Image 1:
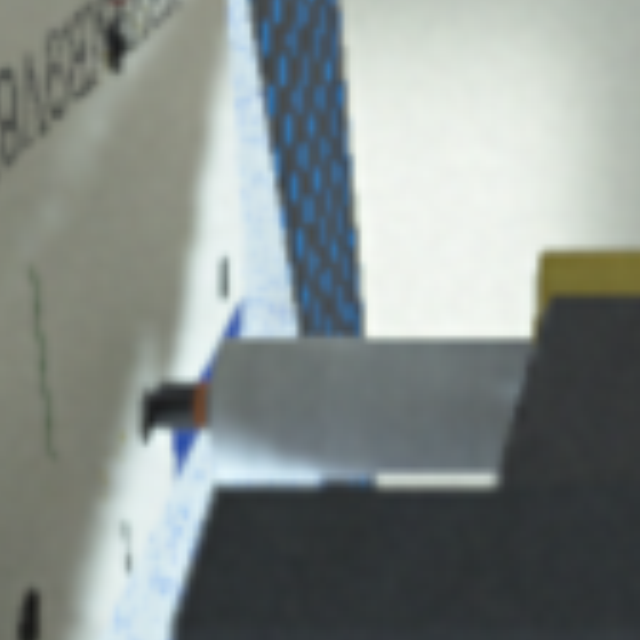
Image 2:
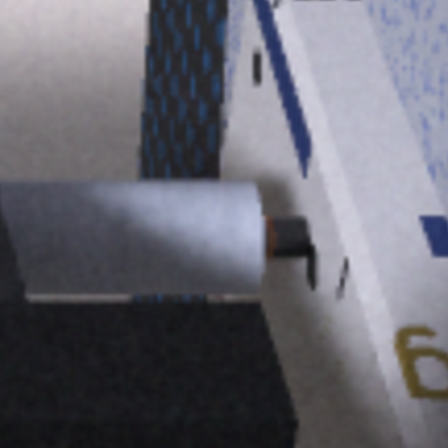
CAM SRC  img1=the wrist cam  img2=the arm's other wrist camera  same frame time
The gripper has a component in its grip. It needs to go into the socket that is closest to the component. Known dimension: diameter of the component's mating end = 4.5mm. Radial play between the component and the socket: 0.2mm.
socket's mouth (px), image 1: [147, 415]
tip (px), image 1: [158, 406]
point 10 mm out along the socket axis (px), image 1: [262, 415]
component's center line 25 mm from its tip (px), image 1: [441, 406]
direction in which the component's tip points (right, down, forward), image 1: [-1.00, 0.00, 0.01]
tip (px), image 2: [305, 237]
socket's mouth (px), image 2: [312, 265]
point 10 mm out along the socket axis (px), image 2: [217, 265]
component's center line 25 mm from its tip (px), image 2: [71, 237]
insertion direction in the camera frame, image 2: [1.00, 0.00, -0.01]
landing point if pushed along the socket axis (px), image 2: [306, 237]
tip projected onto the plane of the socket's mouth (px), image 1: [157, 406]
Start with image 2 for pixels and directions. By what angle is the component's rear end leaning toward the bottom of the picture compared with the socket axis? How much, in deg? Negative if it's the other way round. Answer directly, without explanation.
0
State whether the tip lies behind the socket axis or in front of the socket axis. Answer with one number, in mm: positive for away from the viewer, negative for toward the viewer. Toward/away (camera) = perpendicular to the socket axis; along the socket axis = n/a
+1.9
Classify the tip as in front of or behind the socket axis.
behind
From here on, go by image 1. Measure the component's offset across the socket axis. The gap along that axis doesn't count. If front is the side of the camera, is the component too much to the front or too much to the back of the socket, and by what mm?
Too much to the back, 3.4 mm.
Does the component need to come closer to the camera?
Yes.
